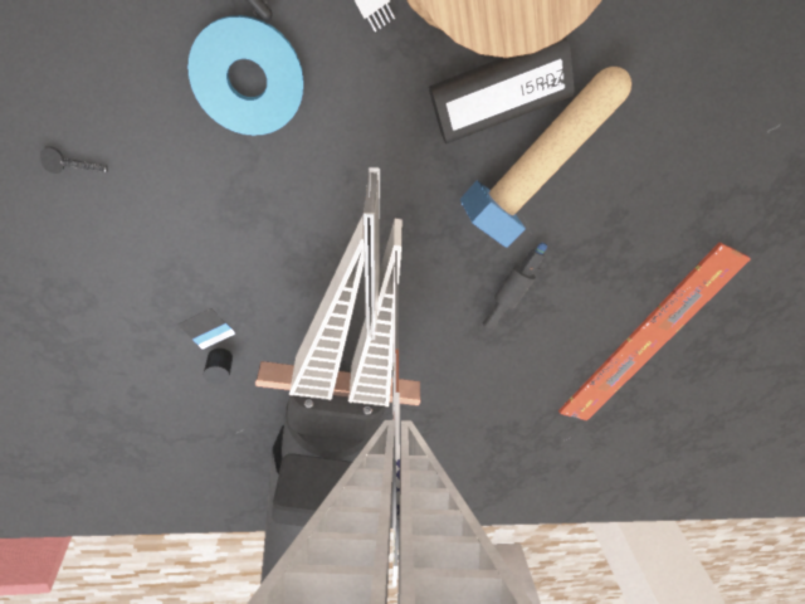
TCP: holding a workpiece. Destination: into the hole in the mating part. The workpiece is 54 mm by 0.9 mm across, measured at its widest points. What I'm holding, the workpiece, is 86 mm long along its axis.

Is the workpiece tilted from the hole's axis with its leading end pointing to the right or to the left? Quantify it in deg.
2° left

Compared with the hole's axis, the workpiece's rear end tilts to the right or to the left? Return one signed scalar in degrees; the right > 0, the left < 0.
2

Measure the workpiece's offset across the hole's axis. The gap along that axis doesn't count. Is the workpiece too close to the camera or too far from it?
Too far

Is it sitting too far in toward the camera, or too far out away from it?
Too far out away from it

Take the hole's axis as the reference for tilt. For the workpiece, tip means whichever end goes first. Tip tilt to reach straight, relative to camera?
9° away from the camera.

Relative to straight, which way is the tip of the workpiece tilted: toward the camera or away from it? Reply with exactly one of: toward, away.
toward

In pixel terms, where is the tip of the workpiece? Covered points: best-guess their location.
[394, 305]

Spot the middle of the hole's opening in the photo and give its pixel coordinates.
[369, 282]

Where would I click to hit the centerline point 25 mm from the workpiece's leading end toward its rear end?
[395, 360]

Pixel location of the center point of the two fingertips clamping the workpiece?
[397, 447]

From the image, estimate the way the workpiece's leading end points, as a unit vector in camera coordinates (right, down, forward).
[-0.01, -0.73, 0.68]

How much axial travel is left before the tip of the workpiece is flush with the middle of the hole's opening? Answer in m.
0.0044 m

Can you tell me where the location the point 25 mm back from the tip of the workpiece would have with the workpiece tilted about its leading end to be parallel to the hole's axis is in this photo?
[393, 352]

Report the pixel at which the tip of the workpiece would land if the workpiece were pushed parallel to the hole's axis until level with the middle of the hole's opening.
[394, 298]
